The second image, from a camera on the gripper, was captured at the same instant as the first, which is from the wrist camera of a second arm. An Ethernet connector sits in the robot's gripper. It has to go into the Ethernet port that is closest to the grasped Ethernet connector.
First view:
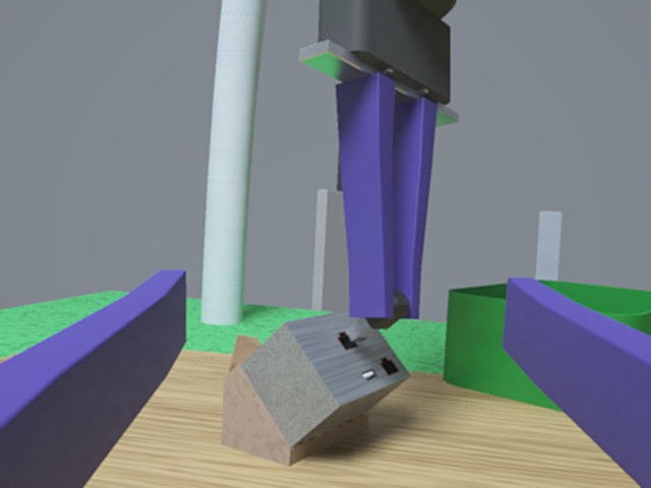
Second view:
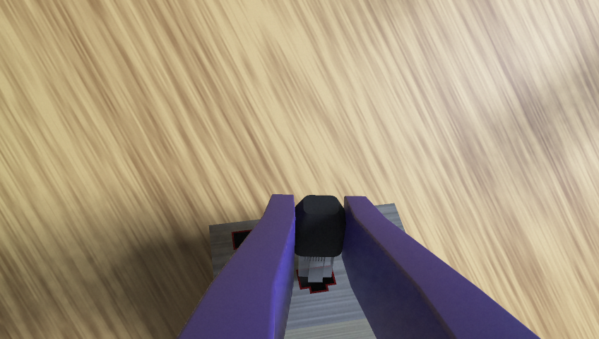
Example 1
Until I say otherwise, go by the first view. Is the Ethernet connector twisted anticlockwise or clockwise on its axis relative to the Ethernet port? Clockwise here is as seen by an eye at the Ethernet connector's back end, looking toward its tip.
Clockwise
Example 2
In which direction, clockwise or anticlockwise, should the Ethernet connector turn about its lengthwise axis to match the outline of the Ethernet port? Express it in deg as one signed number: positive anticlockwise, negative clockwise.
10
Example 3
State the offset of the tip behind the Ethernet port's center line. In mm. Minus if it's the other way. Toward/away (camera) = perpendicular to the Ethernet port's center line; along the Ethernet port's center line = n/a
0.8
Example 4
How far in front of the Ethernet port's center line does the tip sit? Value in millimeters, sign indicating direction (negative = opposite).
-0.8
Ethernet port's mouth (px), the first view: (347, 342)
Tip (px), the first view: (355, 336)
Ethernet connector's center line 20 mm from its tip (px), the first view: (381, 314)
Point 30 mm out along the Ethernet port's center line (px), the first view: (386, 307)
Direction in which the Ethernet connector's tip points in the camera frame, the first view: [-0.65, 0.61, 0.45]
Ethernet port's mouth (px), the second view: (316, 277)
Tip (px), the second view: (314, 269)
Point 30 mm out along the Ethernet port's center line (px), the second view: (321, 227)
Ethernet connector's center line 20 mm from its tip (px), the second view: (318, 234)
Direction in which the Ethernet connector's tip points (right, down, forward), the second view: [-0.04, 0.71, 0.70]
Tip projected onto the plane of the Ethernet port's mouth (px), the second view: (313, 277)
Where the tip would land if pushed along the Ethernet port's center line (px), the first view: (348, 342)
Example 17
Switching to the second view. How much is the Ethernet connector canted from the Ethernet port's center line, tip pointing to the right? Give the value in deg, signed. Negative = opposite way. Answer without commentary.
0
